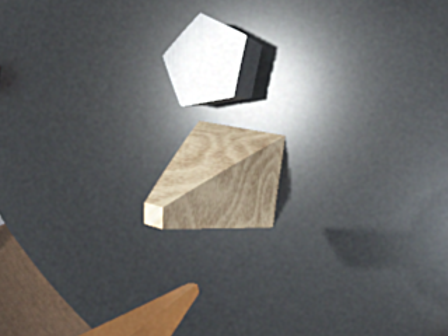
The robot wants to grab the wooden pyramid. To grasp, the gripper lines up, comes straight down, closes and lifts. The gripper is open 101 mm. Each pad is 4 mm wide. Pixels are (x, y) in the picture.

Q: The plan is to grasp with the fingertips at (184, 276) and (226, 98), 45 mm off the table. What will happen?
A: It's held firmly, and lifts cleanly.
